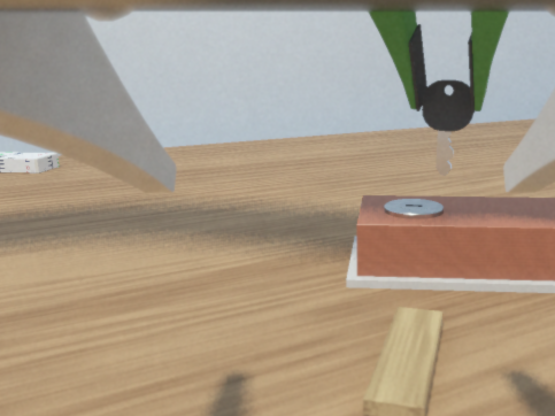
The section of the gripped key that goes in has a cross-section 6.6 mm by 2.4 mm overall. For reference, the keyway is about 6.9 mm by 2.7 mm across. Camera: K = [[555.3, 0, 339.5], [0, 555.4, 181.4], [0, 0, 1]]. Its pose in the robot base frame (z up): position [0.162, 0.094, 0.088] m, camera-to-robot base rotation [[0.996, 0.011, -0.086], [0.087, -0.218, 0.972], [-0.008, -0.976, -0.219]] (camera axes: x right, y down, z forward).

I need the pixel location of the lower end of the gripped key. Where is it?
x=443, y=175
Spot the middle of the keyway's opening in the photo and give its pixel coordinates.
x=413, y=205
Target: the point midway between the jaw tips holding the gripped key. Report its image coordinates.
x=448, y=102
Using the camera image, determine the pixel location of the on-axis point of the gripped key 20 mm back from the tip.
x=446, y=126
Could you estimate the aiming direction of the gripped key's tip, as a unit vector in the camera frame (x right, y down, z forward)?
[-0.02, 0.98, 0.22]
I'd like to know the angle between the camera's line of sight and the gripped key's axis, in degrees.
78
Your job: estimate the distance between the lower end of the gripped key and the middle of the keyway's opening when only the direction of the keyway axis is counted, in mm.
13.2
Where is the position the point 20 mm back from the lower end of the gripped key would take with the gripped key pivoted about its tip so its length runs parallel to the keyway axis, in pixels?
x=445, y=126
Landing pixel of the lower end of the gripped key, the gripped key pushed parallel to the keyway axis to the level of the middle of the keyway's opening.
x=442, y=205
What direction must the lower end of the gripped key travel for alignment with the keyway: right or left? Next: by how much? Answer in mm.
12.0 mm left
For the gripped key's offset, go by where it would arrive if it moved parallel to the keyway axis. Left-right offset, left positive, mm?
-12.0 mm
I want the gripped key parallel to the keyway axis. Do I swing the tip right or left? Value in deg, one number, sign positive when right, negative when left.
1
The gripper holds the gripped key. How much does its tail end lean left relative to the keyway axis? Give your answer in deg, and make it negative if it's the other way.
-1
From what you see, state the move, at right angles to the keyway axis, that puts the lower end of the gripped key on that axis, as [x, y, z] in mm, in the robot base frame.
[-12.0, -0.3, 0.0]
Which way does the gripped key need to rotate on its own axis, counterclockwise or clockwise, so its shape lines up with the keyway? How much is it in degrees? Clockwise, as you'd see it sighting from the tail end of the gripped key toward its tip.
Unclear from this view: somewhere between 1° clockwise and 33° counterclockwise. I'd look again from closer, or from another side.
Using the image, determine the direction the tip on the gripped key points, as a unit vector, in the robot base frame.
[-0.02, 0.00, -1.00]
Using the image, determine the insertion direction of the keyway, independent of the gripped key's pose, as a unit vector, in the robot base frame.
[0.00, 0.00, -1.00]
